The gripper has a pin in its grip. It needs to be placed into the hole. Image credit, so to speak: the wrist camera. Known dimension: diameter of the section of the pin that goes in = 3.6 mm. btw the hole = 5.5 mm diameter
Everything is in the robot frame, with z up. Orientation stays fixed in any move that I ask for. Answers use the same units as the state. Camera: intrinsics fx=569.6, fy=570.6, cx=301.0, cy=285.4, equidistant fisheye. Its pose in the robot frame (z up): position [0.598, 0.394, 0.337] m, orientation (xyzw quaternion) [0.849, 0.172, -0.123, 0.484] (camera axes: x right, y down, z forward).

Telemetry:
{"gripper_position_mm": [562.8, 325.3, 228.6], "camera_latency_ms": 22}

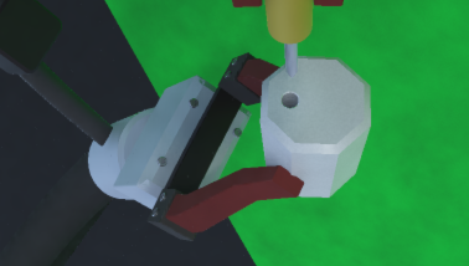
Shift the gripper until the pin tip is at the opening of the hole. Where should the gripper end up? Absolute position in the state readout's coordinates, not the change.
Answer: [563.1, 313.9, 226.2]
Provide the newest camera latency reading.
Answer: 22 ms
